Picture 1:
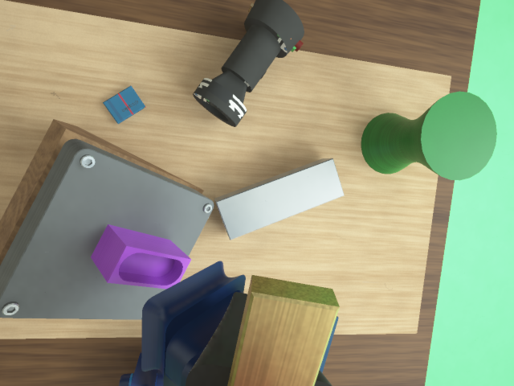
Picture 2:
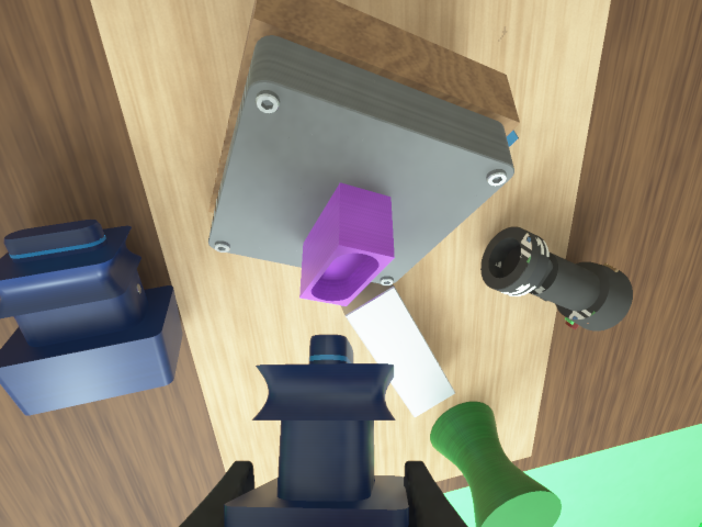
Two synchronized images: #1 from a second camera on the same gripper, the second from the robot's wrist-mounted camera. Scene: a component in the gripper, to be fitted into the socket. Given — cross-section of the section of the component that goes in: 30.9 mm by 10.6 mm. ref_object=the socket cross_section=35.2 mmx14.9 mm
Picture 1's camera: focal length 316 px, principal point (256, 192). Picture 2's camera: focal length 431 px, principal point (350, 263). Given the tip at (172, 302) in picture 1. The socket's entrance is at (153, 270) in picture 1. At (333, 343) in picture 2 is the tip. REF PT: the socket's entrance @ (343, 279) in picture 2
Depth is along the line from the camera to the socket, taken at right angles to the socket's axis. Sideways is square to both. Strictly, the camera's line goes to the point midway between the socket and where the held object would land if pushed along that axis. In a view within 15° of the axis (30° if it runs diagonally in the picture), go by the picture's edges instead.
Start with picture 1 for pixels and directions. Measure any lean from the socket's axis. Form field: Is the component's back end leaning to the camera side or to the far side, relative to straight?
The back end leans 6° to the far side.

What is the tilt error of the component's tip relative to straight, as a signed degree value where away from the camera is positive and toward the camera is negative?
-6°

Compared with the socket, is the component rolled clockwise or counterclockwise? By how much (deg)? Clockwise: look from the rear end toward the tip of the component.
counterclockwise, 28°

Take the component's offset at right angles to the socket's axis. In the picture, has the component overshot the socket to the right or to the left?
It has overshot to the left.

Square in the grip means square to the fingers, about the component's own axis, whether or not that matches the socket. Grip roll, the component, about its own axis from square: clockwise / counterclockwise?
counterclockwise

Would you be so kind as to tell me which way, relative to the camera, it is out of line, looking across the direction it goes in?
Away from the camera
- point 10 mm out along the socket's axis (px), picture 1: (162, 280)
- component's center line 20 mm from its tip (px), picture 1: (204, 327)
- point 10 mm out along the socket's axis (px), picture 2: (342, 307)
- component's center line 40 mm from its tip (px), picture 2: (331, 490)
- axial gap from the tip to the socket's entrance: 22.6 mm
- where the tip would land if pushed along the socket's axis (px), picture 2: (334, 277)
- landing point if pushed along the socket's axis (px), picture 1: (149, 275)
